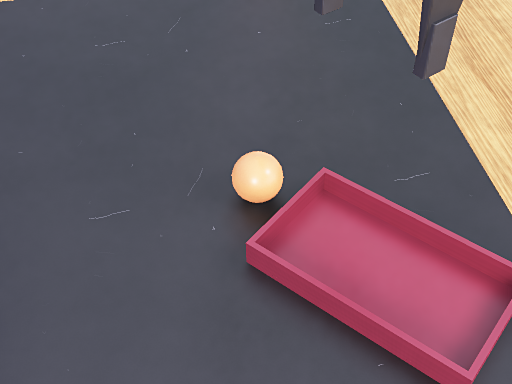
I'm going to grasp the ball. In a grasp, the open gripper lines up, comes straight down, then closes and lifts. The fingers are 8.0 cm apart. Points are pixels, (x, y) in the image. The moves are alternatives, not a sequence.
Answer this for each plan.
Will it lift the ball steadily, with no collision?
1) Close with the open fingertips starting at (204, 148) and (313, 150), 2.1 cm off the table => No
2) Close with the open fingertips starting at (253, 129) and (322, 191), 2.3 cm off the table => No
